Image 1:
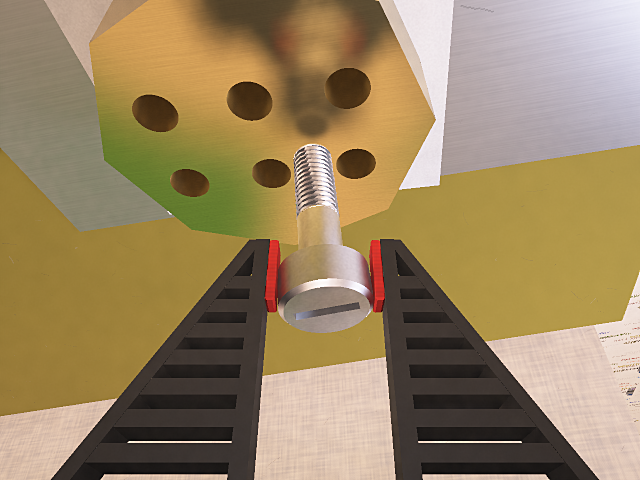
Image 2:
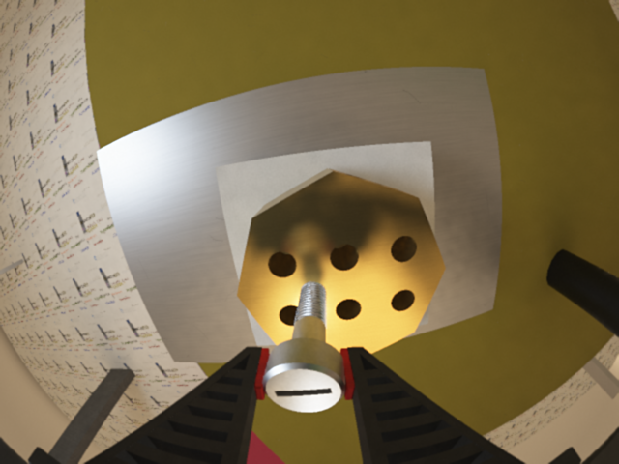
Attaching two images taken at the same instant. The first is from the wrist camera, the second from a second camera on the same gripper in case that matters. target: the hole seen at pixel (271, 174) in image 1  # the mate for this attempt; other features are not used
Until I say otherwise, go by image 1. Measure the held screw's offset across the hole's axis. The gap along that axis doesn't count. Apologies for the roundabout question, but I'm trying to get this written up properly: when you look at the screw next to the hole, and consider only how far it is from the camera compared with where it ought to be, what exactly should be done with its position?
Move it farther from the camera

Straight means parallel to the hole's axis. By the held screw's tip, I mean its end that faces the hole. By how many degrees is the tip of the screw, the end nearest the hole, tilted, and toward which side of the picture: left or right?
3° to the left

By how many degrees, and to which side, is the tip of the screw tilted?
3° to the left

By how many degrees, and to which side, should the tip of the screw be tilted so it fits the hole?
3° to the right

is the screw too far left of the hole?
no

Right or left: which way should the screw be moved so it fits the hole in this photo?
left
